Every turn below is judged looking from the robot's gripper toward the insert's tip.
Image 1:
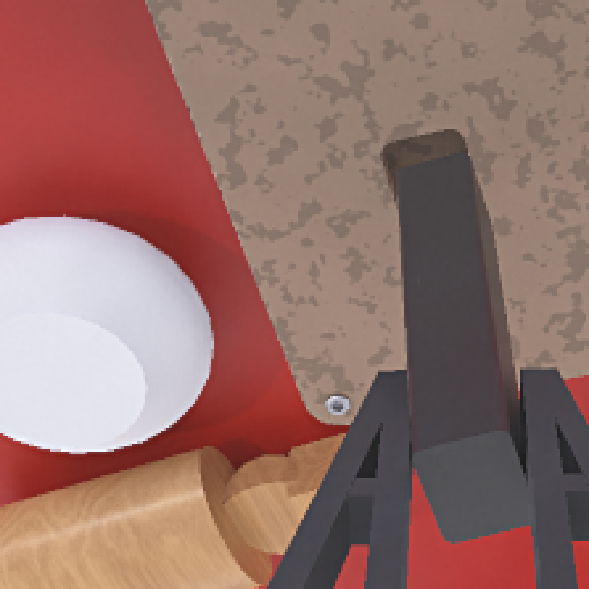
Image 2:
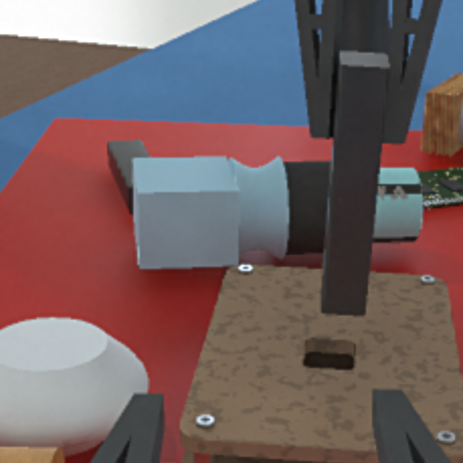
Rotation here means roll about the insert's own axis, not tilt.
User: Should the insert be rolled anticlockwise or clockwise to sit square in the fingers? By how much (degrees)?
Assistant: clockwise, 15 degrees

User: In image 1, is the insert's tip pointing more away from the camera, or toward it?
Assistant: away
